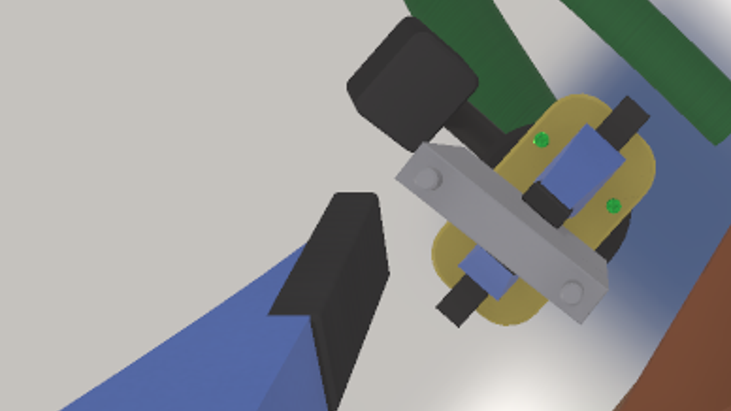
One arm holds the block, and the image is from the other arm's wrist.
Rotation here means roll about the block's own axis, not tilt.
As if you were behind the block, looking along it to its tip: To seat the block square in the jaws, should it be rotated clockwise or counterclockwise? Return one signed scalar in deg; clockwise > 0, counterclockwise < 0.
-3.5

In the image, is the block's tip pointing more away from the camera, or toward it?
toward
